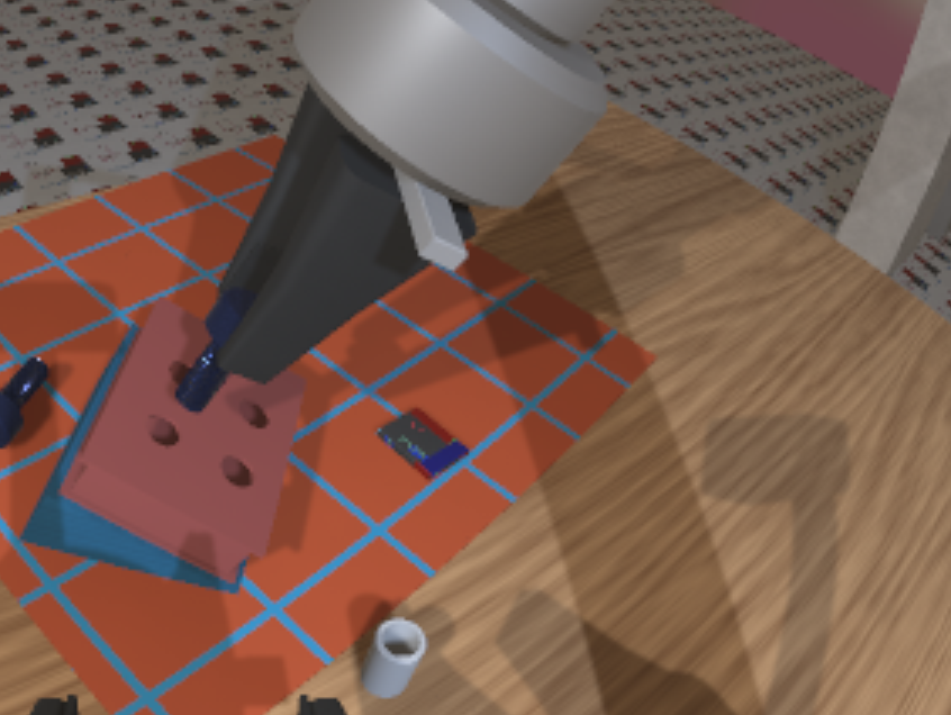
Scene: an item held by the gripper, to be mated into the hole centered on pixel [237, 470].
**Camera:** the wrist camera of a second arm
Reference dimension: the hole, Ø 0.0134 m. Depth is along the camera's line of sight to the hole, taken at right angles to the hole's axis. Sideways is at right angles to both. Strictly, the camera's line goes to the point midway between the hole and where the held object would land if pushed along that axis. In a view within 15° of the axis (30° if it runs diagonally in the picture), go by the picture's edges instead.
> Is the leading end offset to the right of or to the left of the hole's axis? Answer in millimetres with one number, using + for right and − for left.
-28
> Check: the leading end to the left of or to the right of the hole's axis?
left
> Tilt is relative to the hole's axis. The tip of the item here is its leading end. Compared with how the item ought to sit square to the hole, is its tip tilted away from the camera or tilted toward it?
Toward it
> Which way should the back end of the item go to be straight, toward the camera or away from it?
Toward the camera, by 10°.
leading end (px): (189, 400)
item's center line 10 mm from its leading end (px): (204, 379)
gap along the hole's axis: 17 mm
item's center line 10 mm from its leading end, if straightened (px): (202, 382)
